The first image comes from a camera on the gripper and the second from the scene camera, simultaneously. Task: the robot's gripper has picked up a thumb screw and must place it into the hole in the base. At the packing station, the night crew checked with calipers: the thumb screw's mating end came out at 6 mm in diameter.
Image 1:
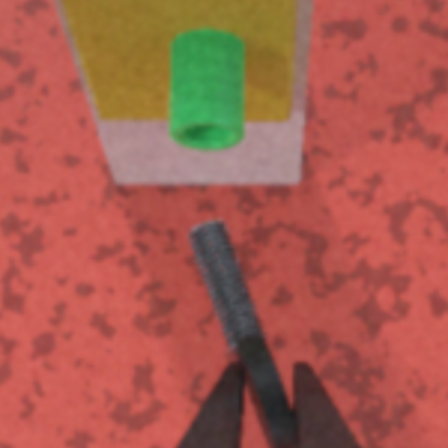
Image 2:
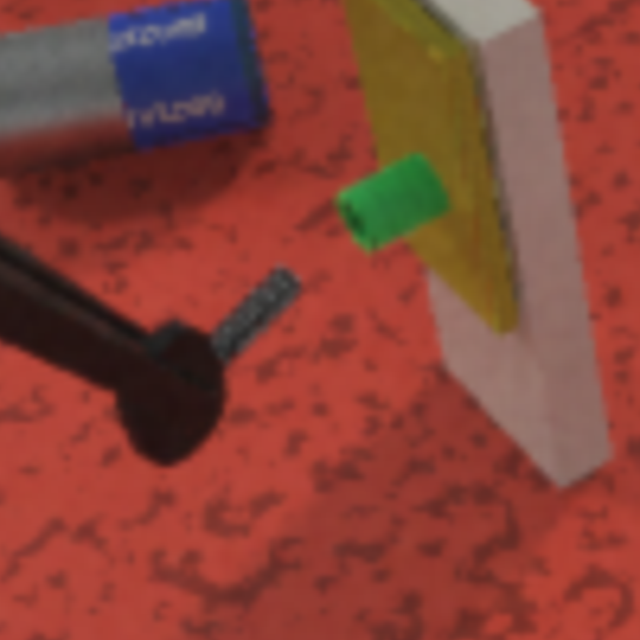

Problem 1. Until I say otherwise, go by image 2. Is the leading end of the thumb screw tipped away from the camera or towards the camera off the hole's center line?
away

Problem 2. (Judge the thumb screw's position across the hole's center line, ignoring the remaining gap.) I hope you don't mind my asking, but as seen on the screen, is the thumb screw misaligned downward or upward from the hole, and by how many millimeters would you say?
Downward, 2.9 mm

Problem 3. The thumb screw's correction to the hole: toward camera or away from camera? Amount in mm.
Toward camera, 3.5 mm.

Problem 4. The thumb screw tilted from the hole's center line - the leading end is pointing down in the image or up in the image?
up

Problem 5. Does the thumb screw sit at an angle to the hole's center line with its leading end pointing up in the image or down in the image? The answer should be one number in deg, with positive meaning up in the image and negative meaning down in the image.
15

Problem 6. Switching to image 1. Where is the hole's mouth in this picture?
(207, 137)

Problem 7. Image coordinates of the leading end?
(206, 228)

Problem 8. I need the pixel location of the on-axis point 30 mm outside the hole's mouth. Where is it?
(204, 348)

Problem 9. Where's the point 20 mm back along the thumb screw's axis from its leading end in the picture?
(254, 359)

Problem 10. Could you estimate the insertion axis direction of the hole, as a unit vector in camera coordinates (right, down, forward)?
[0.00, -0.98, 0.20]

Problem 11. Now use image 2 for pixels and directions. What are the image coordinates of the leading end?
(290, 279)

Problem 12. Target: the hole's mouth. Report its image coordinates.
(353, 223)

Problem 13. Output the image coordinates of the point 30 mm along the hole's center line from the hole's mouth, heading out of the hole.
(174, 319)

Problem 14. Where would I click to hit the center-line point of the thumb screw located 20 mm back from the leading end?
(200, 368)

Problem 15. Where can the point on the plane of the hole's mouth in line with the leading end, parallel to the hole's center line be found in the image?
(357, 243)

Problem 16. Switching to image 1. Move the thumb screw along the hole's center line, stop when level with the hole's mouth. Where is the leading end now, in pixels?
(206, 150)

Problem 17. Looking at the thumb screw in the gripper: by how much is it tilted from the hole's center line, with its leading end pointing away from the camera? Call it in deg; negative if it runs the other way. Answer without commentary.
0
